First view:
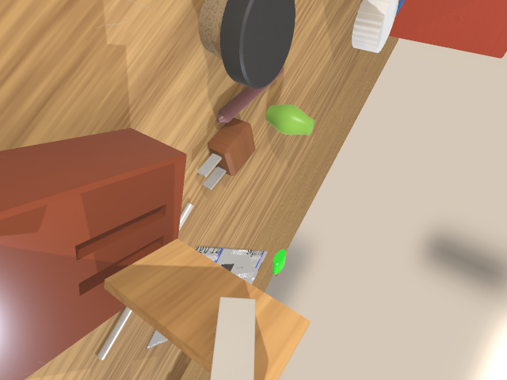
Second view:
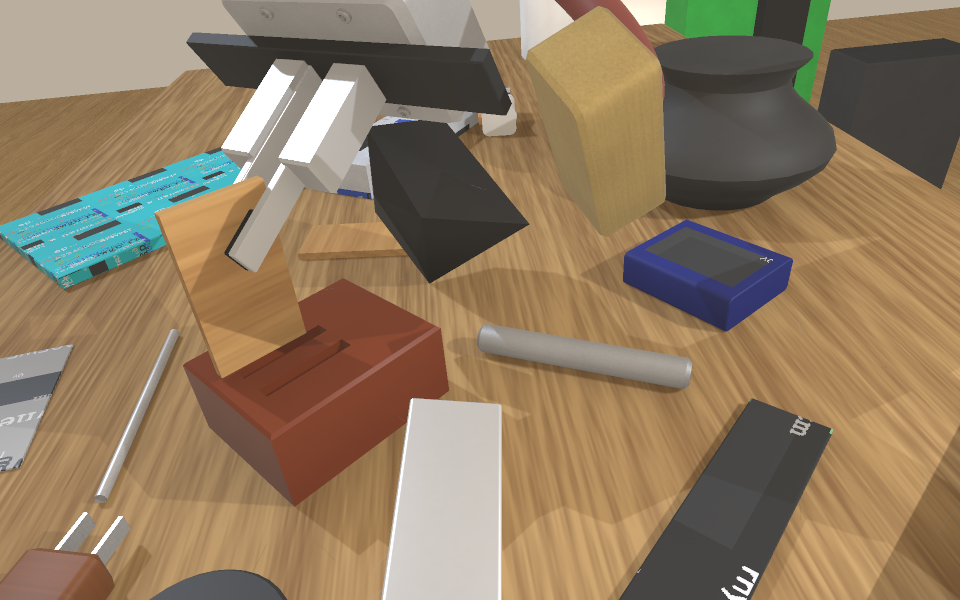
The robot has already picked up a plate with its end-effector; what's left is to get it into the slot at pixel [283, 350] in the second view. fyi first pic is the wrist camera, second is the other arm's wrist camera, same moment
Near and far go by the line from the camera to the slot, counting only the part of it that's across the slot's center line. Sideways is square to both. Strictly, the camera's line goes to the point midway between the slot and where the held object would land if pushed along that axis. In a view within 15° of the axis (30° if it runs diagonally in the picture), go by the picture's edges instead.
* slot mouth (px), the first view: [126, 262]
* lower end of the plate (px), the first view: [144, 260]
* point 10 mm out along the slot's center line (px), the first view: [146, 276]
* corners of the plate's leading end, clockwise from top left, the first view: [104, 279], [176, 238], [175, 246], [103, 288]
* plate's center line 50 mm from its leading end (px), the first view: [255, 337]
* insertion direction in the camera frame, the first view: [-0.83, -0.39, 0.39]
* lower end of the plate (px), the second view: [263, 352]
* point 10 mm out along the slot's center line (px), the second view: [276, 328]
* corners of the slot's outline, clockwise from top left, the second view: [235, 372], [318, 325], [327, 330], [244, 378]
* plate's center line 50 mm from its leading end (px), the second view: [222, 228]
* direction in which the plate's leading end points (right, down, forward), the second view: [0.07, 0.83, 0.56]
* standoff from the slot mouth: 2 mm
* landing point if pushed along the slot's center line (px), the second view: [264, 357]
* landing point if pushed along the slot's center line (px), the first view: [141, 258]
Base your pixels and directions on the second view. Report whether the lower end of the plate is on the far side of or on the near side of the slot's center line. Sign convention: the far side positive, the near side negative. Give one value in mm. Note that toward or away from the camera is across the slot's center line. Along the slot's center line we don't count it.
0
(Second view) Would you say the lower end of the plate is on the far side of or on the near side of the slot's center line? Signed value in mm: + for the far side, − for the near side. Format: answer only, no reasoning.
0
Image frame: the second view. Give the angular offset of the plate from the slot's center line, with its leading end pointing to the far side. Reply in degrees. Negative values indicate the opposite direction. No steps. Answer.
0
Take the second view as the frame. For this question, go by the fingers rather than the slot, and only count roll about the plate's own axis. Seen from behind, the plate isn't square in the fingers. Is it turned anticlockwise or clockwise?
clockwise
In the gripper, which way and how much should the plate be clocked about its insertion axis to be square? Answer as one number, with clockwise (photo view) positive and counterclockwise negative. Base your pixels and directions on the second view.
-16°
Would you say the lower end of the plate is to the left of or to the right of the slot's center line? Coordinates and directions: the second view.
left
